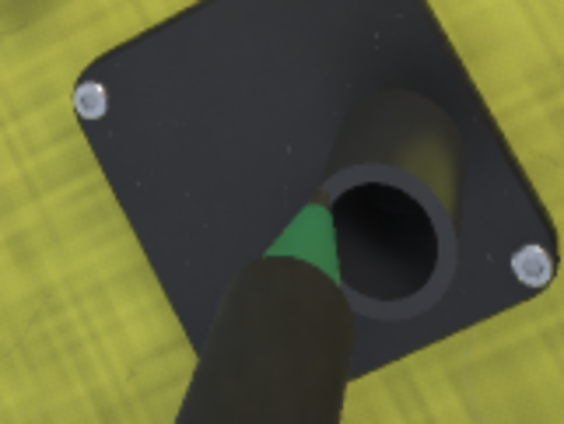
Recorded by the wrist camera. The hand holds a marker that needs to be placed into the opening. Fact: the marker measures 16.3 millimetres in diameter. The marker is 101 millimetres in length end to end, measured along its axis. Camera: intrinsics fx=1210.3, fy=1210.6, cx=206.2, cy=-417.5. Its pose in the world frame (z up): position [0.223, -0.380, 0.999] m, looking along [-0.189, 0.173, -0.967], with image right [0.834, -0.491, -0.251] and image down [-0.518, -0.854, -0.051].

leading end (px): [323, 194]
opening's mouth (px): [380, 241]
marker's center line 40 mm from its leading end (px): [275, 366]
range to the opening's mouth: 20.2 cm
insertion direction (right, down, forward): [0.25, 0.05, 0.97]
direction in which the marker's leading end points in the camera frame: [0.23, 0.01, 0.97]
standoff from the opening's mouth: 4 mm
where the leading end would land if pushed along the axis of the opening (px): [327, 182]

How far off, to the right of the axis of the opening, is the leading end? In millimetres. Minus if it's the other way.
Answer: -10

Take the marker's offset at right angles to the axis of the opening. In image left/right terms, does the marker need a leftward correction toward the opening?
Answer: No

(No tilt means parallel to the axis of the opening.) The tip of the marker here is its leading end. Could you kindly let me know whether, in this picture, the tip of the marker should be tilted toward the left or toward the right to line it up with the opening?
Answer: The tip should be tilted toward the right.

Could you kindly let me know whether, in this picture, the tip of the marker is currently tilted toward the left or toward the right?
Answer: The tip is tilted toward the left.

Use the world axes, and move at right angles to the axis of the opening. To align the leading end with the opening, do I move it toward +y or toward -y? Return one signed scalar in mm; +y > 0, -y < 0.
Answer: -10

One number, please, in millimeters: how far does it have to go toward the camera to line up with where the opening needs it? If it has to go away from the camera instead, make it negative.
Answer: -5 mm

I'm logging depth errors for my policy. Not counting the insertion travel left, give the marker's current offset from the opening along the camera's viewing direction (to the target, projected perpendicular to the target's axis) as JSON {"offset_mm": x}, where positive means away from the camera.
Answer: {"offset_mm": -5}

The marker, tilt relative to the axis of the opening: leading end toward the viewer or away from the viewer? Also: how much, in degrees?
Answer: toward, 2 degrees

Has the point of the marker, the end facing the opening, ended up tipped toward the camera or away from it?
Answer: Toward the camera

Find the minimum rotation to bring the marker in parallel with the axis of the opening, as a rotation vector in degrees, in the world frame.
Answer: [-3, 0, 0]

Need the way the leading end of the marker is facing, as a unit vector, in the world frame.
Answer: [0.00, 0.05, -1.00]
